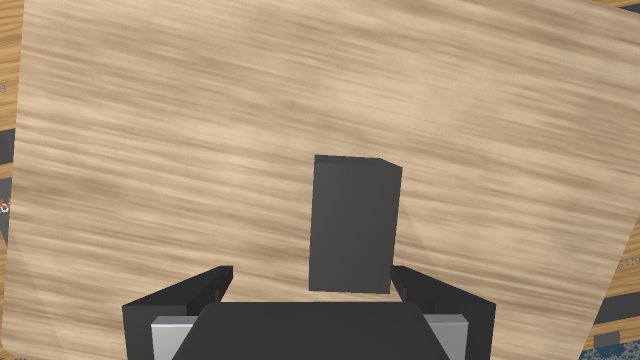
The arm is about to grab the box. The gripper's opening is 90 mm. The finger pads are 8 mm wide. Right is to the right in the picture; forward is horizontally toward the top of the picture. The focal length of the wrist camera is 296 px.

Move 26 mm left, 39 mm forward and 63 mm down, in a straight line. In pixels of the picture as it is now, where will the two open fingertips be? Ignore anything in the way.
(218, 184) and (337, 185)

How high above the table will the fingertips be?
2 mm

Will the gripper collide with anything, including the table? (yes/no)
yes

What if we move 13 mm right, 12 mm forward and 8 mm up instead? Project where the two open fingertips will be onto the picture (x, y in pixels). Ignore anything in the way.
(252, 257) and (417, 257)

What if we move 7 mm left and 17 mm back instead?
(222, 299) and (376, 298)
